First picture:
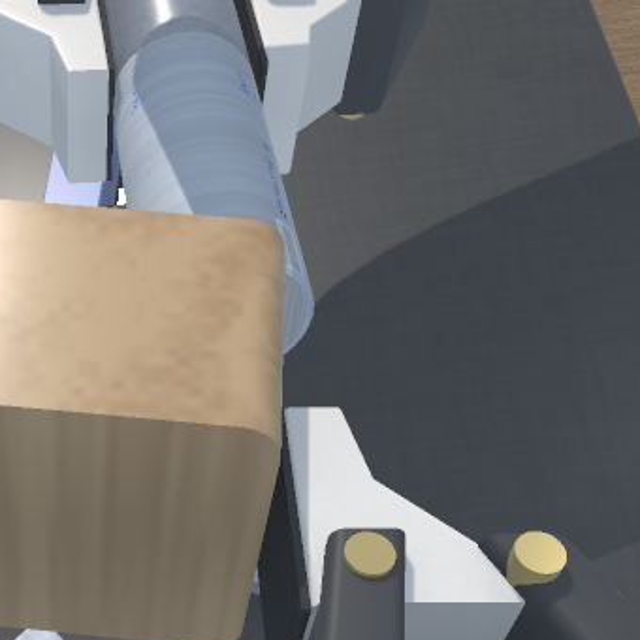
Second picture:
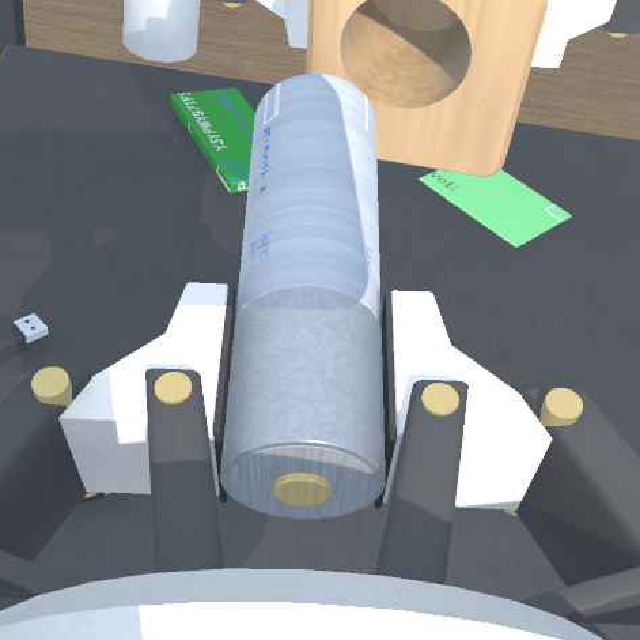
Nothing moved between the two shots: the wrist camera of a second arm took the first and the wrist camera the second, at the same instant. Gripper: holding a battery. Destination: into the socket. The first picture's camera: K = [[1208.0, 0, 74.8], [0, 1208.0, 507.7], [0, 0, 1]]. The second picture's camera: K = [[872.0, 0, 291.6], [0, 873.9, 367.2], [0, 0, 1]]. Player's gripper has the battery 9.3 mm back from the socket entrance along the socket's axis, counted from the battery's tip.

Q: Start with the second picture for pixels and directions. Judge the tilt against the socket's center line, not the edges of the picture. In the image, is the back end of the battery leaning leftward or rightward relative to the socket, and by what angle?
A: Rightward, 10.8°
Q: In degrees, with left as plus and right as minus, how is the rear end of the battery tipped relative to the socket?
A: -10.8°
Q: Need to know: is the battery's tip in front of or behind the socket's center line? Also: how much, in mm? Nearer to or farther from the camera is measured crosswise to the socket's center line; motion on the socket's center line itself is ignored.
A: 12 mm behind
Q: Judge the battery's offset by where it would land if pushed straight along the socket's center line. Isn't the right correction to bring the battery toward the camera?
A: Yes
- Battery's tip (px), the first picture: (229, 320)
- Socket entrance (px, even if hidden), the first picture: (120, 306)
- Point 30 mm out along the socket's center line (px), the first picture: (142, 140)
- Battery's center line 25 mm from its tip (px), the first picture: (202, 190)
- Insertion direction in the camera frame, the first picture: [-0.12, 0.80, -0.58]
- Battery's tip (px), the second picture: (315, 123)
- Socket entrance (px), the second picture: (404, 52)
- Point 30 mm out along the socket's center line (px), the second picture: (373, 170)
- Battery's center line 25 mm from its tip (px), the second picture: (311, 228)
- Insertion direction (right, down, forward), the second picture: [0.23, -0.79, 0.57]
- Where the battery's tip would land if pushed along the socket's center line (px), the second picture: (326, 91)
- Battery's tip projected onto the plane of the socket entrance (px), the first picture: (226, 376)
